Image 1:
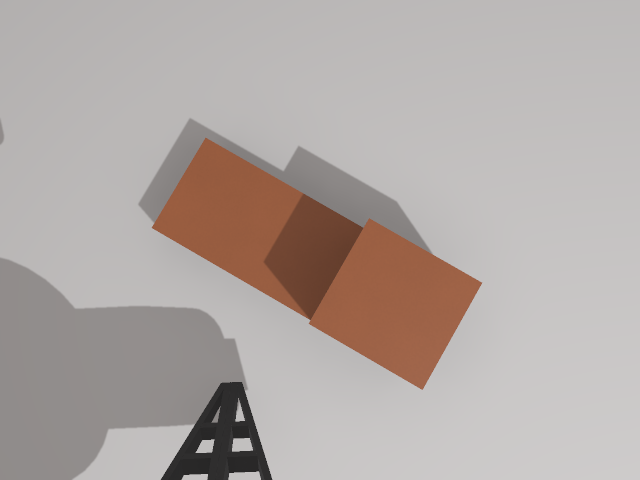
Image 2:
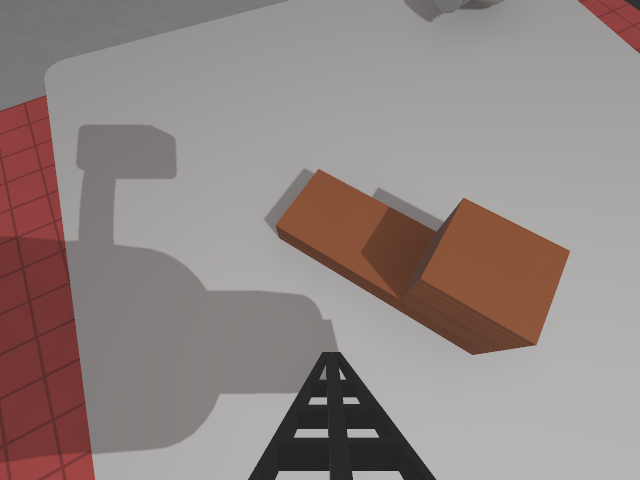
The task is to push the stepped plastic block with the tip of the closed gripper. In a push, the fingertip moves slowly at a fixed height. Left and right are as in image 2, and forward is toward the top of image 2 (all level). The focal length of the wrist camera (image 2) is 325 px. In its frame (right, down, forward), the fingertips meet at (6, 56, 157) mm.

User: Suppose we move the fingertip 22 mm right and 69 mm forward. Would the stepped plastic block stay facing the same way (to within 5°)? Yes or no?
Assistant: No

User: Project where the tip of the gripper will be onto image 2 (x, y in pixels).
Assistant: (369, 226)
